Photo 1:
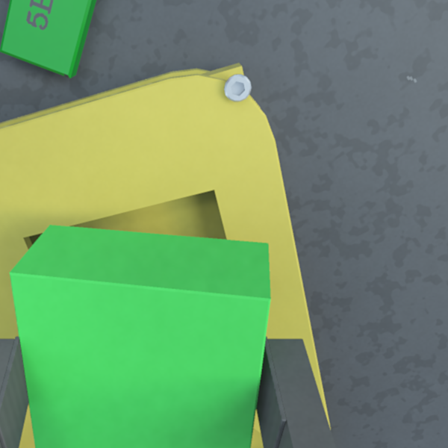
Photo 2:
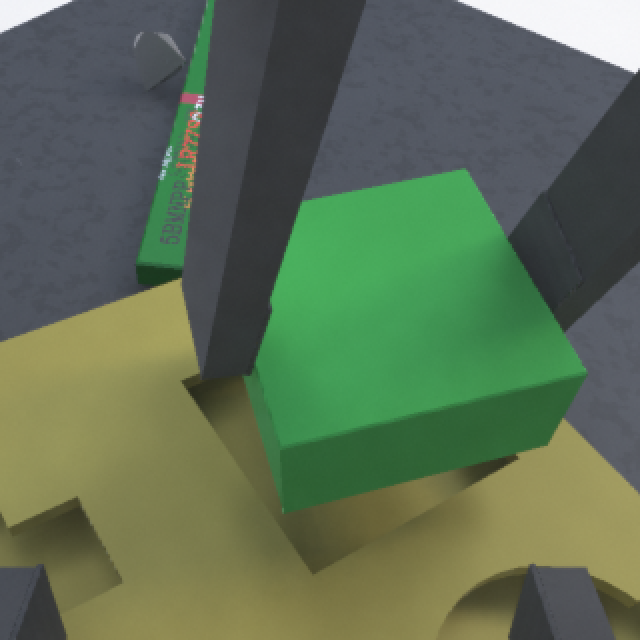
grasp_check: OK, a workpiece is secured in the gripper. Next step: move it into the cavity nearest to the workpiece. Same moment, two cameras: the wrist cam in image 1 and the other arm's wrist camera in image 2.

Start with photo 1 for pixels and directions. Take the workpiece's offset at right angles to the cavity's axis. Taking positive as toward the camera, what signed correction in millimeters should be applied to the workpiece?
-1.5 mm
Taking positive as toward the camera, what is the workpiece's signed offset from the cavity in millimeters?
+1.5 mm
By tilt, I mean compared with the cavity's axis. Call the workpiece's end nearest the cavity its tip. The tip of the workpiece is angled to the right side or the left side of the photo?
It is angled to the right side.
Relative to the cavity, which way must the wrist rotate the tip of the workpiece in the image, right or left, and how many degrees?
Left, 6 degrees
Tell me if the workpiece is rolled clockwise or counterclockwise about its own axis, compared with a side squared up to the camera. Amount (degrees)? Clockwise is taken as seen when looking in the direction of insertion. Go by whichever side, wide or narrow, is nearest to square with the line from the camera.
13 degrees counterclockwise
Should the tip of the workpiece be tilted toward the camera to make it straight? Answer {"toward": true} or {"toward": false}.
{"toward": false}
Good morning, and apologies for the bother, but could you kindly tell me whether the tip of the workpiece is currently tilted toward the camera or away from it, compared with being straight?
Toward
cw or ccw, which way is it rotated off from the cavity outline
cw
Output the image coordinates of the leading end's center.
(154, 323)
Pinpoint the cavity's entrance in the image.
(144, 299)
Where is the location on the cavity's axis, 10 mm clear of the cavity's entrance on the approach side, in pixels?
(140, 320)
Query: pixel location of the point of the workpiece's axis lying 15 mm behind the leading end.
(142, 365)
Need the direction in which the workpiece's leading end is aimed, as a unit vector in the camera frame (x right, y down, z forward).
[0.18, -0.46, 0.87]
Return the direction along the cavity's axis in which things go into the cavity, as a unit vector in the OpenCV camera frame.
[0.07, -0.43, 0.90]
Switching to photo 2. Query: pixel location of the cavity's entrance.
(347, 419)
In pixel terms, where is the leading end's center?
(373, 370)
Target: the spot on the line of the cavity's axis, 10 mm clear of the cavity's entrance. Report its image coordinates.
(355, 386)
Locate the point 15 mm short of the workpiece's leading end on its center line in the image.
(381, 317)
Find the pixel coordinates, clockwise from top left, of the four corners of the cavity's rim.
(180, 380), (374, 300), (519, 458), (312, 575)
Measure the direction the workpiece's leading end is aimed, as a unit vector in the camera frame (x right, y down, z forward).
[0.01, 0.51, 0.86]
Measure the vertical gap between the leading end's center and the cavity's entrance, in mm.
12.4
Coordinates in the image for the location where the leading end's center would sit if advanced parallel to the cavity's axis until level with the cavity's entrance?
(363, 411)
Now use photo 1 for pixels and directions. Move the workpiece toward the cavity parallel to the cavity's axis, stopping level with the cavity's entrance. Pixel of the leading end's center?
(157, 295)
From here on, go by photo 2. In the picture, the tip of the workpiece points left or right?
right
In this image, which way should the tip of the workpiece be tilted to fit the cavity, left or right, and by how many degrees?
Left, 4 degrees
